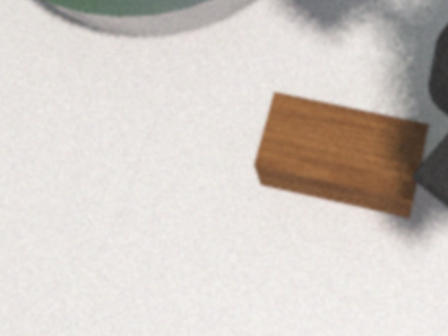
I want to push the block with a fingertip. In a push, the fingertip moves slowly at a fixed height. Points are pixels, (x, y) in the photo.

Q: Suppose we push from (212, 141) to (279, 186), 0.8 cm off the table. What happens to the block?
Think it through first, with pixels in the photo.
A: In the photo, it goes mostly right.
The center of mass is at (342, 155). Projected to the push's height, it's at (342, 160).
The push's line passes below the center of mass.
Pushing right, below the center of mass, turns it counterclockwise.
Answer: It slides, and turns counterclockwise by about 20° (seen from above).
